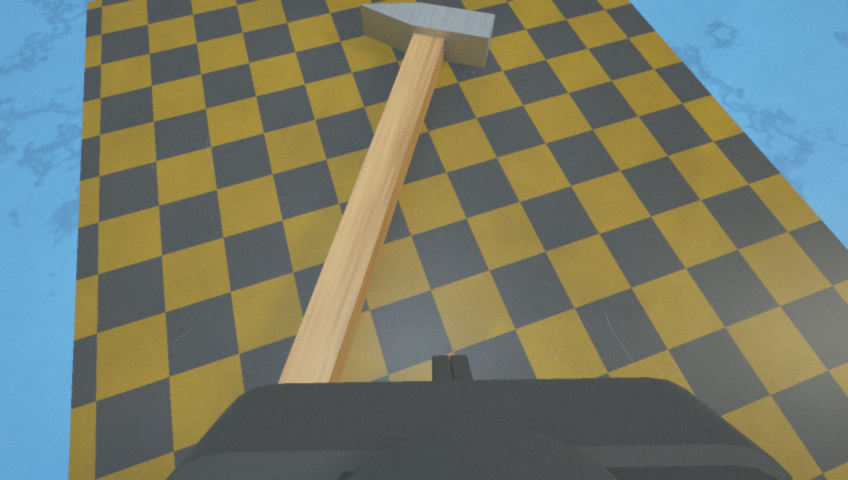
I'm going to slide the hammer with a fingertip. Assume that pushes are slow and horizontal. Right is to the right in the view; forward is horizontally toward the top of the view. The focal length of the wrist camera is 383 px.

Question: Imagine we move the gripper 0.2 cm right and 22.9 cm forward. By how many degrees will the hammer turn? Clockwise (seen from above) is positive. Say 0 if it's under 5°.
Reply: -17
